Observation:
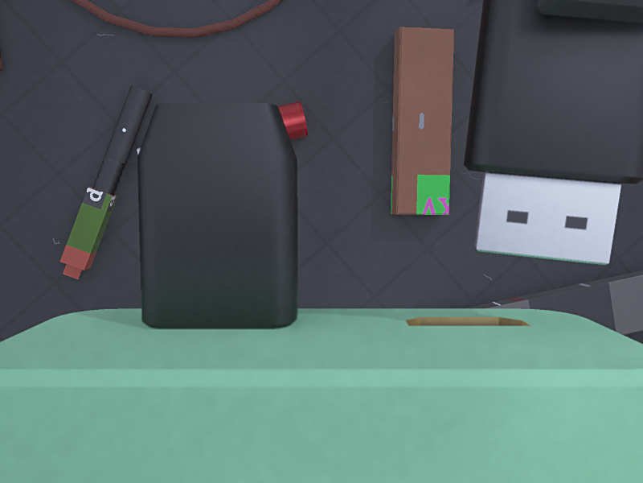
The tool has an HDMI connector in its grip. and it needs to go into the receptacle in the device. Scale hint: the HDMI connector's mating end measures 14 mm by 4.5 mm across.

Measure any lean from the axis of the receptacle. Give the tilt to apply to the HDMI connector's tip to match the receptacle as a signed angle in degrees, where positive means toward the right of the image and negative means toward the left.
+6°
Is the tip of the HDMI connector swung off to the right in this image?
No.
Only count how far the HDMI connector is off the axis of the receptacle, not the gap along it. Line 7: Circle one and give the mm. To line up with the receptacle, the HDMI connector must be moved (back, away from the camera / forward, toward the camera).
Back, away from the camera, 2 mm
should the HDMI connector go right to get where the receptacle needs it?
no
